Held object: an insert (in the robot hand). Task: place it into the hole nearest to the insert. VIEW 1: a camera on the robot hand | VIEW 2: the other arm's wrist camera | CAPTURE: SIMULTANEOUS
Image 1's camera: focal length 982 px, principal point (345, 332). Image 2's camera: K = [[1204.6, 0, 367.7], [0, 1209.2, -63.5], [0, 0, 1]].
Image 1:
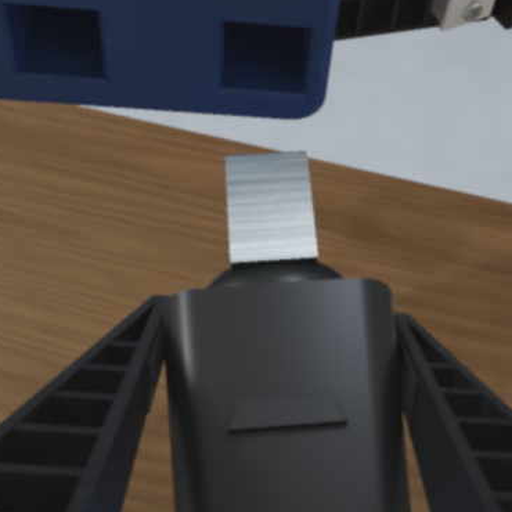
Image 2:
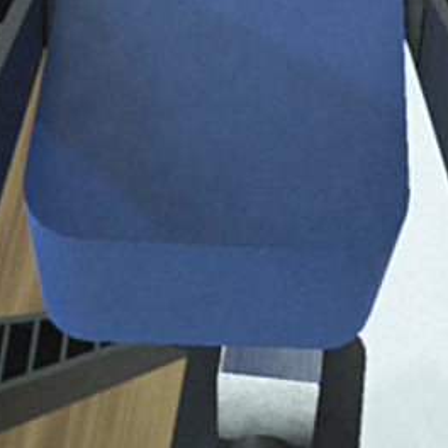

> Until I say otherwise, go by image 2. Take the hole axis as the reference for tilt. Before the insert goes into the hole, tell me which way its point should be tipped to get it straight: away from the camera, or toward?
Toward

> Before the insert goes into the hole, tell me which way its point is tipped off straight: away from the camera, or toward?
Away

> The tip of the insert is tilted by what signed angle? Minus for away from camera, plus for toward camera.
-4°

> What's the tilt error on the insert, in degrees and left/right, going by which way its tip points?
3° left

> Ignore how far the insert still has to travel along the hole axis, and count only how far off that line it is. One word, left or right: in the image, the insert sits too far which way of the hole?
right

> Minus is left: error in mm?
6.1 mm

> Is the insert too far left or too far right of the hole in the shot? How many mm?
Right, 6.1 mm
